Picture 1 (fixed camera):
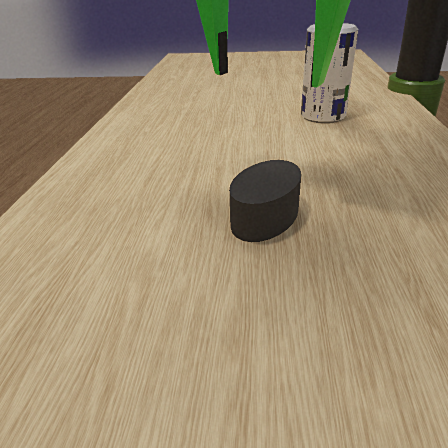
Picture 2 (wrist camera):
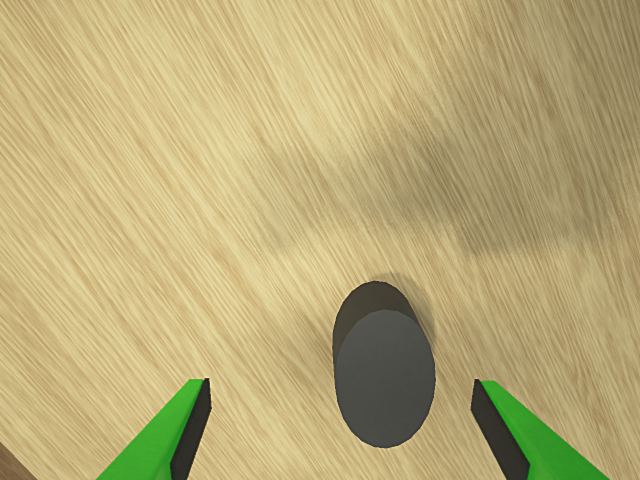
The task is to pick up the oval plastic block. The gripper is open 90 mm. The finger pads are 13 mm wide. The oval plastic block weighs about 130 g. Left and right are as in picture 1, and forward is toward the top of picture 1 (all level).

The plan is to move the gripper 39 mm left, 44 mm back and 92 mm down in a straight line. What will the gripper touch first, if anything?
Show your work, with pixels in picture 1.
Path of the gripper's tip: [266, 79] to [226, 195]
Height above the table: 109 mm to 16 mm
After 85 mm, a finger hits the oval plastic block at [276, 184].
Answer: The oval plastic block
